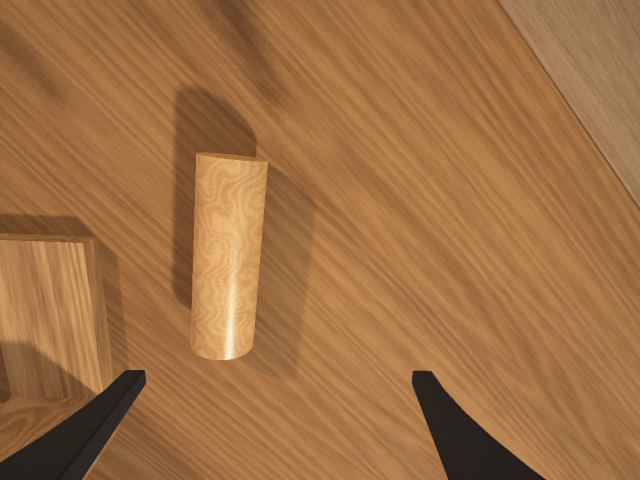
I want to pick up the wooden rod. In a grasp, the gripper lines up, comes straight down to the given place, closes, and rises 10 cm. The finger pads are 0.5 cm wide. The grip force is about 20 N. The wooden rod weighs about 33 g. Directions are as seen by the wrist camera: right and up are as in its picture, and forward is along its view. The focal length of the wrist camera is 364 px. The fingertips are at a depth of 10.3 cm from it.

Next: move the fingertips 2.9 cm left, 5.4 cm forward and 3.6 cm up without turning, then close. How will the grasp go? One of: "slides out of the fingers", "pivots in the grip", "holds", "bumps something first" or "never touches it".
holds
